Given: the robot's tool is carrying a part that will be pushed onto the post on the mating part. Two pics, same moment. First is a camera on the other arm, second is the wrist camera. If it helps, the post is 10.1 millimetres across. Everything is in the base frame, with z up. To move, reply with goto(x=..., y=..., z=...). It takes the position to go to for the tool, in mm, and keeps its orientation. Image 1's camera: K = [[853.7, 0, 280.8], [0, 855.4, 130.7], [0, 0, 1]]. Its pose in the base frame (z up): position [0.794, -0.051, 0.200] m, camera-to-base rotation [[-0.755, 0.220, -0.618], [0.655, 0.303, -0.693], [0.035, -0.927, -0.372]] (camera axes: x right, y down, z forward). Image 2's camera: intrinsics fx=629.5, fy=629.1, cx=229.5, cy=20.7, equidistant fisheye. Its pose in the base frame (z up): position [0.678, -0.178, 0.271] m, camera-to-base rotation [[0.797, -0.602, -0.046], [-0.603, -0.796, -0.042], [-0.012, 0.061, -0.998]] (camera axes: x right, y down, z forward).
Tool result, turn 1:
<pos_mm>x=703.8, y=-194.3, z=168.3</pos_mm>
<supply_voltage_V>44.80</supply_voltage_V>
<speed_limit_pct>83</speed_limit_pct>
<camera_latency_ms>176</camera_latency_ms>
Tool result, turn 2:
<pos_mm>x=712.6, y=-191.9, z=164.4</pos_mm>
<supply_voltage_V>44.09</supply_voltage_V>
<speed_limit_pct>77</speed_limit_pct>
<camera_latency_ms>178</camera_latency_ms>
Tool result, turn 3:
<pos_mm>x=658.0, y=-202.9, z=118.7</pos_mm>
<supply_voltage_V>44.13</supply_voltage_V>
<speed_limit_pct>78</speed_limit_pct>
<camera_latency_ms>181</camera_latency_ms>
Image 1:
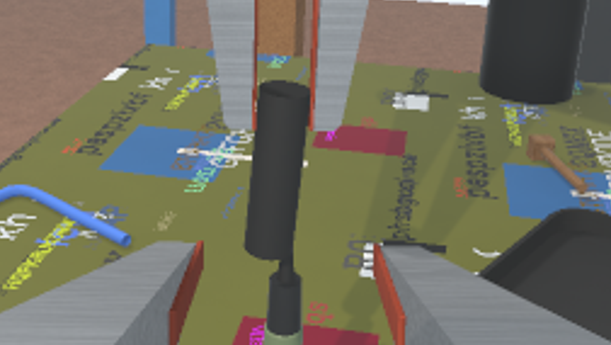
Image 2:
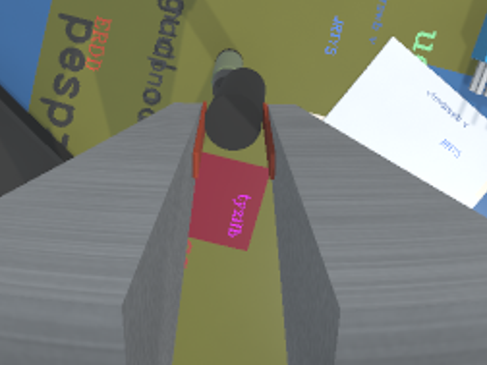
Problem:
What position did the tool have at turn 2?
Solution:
x=712.6, y=-191.9, z=164.4
